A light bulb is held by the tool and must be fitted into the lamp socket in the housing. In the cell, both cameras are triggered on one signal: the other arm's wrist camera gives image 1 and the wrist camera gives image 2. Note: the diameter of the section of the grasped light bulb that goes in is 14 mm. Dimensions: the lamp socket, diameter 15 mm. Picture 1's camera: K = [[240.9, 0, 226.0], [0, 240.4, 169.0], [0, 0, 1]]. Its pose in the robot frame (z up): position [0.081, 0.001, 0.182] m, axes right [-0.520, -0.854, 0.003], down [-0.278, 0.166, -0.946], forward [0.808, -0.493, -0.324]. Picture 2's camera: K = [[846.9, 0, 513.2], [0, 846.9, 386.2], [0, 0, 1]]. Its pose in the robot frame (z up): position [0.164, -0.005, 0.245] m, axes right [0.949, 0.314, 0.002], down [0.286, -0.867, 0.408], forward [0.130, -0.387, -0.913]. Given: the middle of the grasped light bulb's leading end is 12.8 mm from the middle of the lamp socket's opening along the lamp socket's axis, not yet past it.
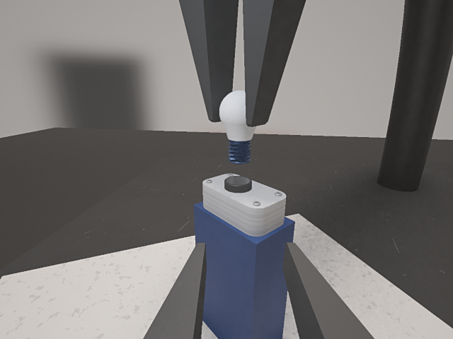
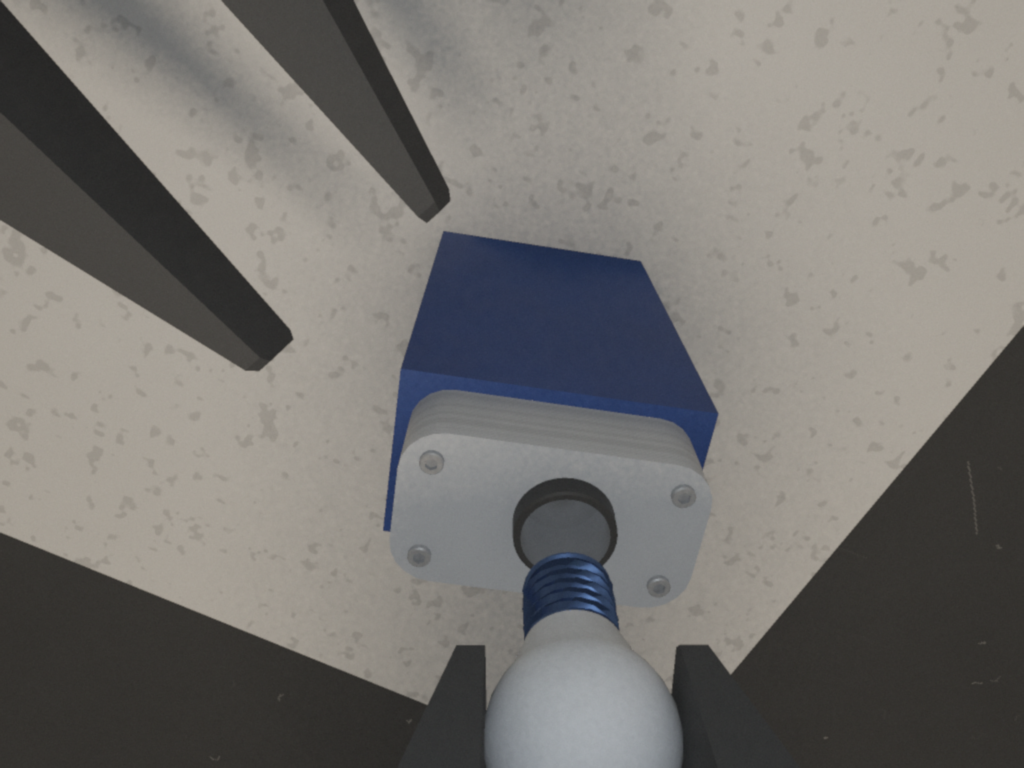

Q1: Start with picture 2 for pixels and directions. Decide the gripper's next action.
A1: It's lined up and straight, so guide it straight in.
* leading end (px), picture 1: (239, 161)
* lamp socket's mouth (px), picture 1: (238, 180)
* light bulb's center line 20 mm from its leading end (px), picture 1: (240, 128)
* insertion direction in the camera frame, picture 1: [0.00, 0.95, 0.32]
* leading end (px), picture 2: (567, 587)
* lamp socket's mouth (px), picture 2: (565, 538)
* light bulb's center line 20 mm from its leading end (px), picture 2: (576, 682)
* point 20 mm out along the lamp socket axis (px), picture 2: (573, 616)
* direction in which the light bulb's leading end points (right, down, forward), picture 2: [0.00, -0.41, 0.91]
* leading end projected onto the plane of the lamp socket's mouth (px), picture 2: (562, 539)
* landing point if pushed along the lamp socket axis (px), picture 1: (238, 180)

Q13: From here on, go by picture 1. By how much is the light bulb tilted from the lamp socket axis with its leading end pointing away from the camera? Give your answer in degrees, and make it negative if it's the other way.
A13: 0

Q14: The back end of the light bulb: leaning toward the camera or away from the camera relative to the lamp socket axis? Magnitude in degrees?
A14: 0°
